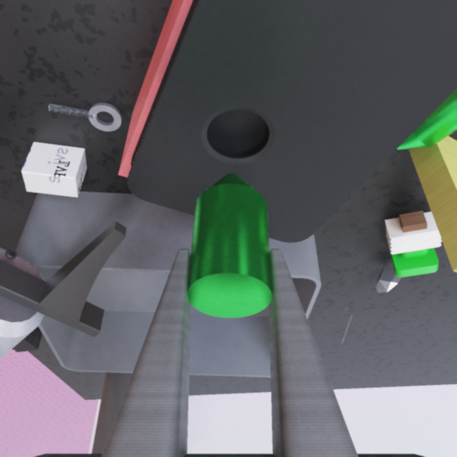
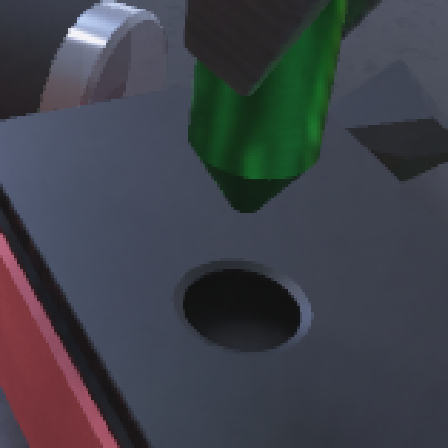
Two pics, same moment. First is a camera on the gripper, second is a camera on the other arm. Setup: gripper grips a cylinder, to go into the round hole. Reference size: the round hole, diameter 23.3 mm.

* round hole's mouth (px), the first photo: (238,137)
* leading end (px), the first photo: (231,179)
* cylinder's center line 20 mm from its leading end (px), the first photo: (230,225)
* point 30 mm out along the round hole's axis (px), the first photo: (238,196)
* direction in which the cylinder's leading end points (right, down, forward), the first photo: [0.02, -0.76, 0.65]
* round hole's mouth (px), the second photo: (243,305)
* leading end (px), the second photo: (244,203)
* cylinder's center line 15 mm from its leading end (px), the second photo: (255,133)
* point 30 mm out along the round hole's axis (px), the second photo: (268,180)
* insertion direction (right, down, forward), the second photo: [-0.02, 0.69, 0.72]
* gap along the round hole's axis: 2.46 cm
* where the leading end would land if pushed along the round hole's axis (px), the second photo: (226,304)
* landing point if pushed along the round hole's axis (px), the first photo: (232,131)
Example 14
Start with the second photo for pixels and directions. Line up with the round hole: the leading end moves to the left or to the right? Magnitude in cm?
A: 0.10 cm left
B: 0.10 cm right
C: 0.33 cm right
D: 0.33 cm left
C
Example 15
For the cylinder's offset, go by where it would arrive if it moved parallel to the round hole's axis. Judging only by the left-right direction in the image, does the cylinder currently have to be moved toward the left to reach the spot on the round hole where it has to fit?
No
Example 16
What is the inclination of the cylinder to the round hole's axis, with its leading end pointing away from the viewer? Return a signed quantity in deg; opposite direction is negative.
0
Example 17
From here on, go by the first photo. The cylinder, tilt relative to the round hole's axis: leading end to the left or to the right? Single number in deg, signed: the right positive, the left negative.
1
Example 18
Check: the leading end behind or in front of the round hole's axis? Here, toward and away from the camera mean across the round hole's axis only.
in front
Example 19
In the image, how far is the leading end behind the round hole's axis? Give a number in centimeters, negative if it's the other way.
-0.25
